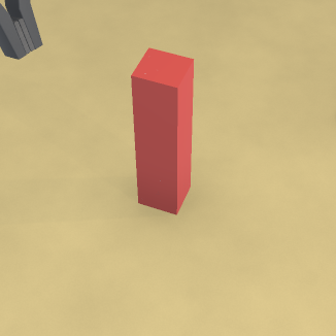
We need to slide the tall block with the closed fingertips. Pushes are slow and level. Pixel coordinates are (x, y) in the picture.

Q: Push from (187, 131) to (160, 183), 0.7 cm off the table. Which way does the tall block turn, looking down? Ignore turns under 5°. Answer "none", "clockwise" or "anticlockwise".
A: anticlockwise
